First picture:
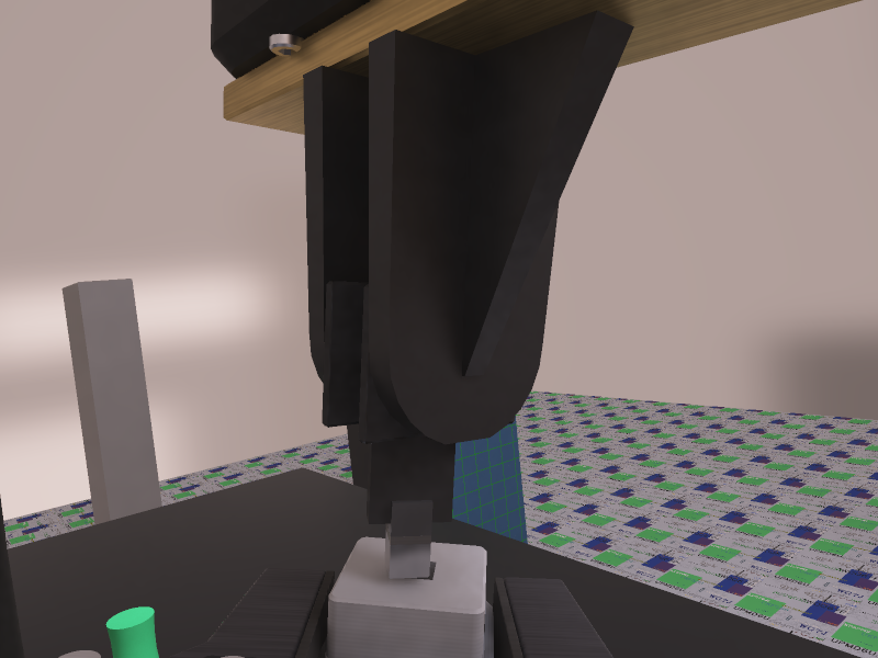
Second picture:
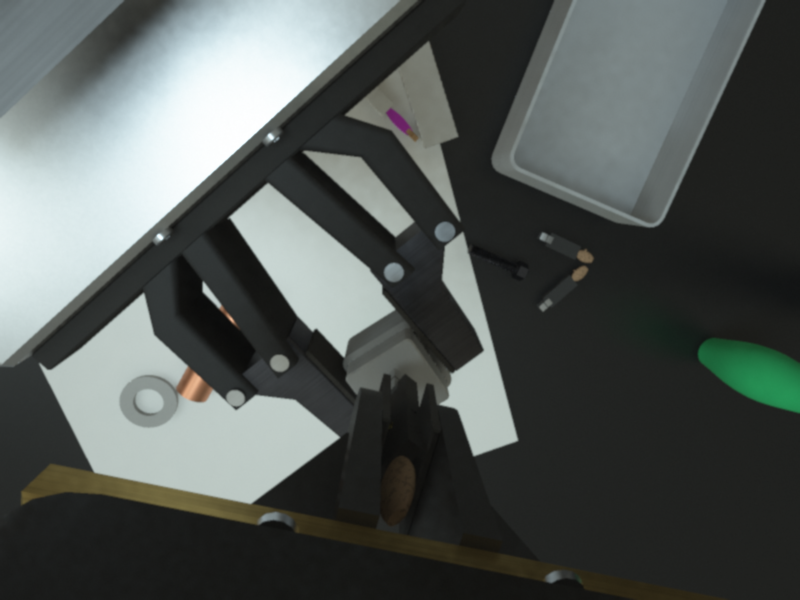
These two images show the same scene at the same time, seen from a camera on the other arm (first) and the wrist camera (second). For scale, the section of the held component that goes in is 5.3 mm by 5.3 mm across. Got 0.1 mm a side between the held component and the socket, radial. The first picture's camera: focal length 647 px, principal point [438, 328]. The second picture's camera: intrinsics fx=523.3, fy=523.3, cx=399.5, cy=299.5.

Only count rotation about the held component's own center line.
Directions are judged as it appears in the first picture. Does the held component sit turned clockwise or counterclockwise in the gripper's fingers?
clockwise
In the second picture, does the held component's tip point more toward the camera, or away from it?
away
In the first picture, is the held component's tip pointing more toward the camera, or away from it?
away
